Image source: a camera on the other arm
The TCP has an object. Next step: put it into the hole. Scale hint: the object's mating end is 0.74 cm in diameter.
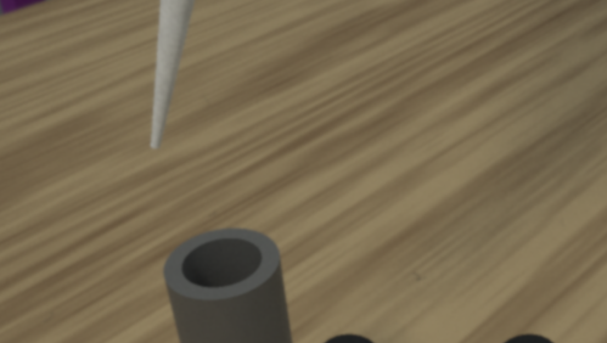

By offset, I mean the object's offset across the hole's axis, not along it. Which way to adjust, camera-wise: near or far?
Far.
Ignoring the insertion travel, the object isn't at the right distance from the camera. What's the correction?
Move it farther from the camera.
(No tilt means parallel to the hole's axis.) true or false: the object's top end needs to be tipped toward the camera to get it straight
false
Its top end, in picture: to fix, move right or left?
left
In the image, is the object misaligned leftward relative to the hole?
Yes
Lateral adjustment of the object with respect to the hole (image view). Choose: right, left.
Right
